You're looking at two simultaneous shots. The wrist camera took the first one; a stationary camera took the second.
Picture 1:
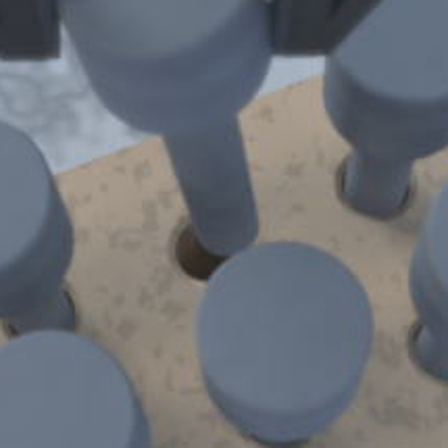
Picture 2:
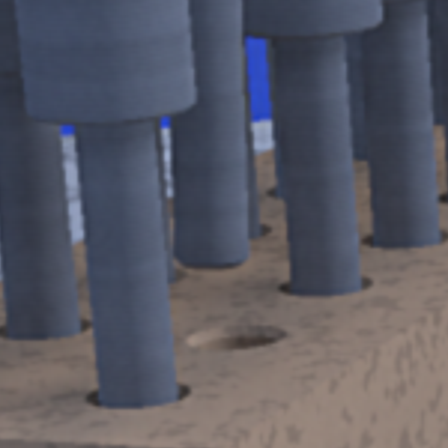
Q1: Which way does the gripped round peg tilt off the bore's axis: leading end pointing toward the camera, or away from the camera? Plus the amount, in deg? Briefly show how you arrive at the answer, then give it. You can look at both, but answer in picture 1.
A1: If it were straight, the gripped round peg would be seen about 18° from end-on
It's seen about 19° from end-on
Its top leans 19 - 18 = 1° away from the camera, so its leading end points toward the camera
Answer: toward, 1°
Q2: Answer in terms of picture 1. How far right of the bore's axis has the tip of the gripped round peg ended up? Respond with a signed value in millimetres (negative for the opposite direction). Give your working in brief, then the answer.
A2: Leading end at [227, 227], bore at [209, 247]
Gap along the axis ≈ 9.6 mm
Pushed straight in, it lands at [229, 248]
Its miss has a component of 20.1 px right
Scale that way ≈ 6.82 px/mm
Offset = 20.1 / 6.82 = 2.9 mm
Answer: 2.9
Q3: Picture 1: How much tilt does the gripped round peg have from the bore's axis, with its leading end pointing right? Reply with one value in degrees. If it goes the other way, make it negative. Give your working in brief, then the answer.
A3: Leading end at [227, 227]
50 mm back along its center line: [186, 78]
If it were straight, that would be at [217, 78]
The difference has a component of 30.9 px left
At about 9.6 px/mm, that's 30.9 / 9.6 = 3.2 mm
Its top leans asin(3.2 / 50) = 4° that way, so its leading end points right
Answer: 4
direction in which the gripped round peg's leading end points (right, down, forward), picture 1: [0.12, 0.25, 0.96]
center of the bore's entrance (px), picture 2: [237, 337]
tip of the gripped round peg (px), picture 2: [211, 264]
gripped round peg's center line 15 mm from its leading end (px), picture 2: [207, 139]
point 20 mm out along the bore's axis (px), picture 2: [223, 174]
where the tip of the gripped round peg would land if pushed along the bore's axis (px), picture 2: [218, 342]
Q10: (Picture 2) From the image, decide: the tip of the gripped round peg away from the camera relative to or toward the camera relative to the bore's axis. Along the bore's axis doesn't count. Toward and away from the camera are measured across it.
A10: toward
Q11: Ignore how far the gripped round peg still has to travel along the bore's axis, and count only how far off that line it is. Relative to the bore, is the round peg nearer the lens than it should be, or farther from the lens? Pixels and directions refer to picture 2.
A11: Nearer
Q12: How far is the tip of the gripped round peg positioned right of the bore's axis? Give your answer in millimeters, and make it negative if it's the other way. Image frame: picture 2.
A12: -2.3
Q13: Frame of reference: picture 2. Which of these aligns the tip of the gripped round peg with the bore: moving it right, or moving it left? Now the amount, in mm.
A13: right, 2.3 mm
